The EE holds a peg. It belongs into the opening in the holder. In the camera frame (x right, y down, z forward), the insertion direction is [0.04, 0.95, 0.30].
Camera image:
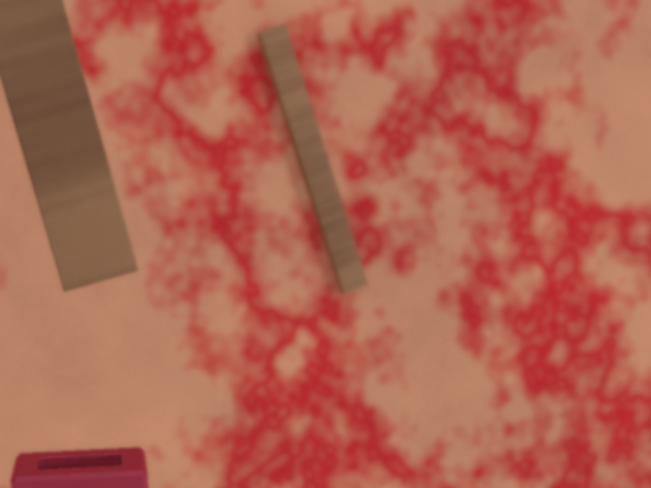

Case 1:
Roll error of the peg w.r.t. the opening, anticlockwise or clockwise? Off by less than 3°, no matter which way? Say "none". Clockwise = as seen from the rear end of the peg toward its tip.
none
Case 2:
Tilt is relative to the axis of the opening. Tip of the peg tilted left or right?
Right
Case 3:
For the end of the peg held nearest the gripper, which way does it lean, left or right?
left
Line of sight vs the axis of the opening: 74°
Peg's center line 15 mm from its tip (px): (56, 124)
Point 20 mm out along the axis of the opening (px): (66, 248)
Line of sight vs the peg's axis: 88°
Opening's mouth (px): (79, 461)
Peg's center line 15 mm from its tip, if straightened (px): (92, 117)
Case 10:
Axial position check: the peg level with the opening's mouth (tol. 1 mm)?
No
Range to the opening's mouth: 11.2 cm
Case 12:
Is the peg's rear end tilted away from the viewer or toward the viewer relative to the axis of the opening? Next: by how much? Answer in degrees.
6° away
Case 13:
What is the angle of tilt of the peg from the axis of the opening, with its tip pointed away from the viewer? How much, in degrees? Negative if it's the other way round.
-6
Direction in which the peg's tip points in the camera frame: [0.27, 0.94, 0.21]
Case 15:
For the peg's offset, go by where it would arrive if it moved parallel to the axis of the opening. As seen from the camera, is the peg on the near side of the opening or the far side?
far
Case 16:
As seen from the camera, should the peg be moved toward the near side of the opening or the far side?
near
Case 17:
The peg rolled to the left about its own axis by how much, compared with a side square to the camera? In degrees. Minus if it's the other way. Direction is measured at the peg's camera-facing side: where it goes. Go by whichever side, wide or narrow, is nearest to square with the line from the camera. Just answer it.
2
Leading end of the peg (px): (101, 280)
